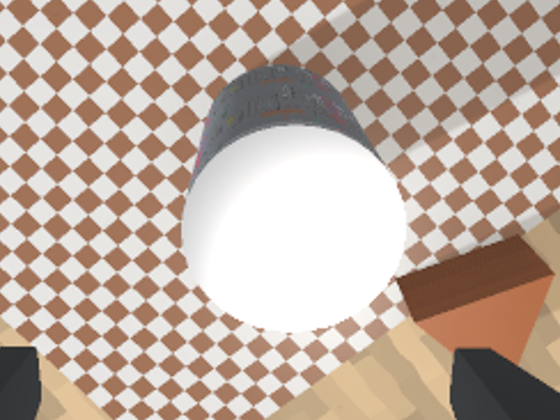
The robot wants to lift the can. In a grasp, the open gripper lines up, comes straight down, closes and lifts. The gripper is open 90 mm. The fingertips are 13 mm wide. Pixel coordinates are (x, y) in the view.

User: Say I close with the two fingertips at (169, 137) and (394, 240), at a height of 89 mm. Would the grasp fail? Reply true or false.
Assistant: false
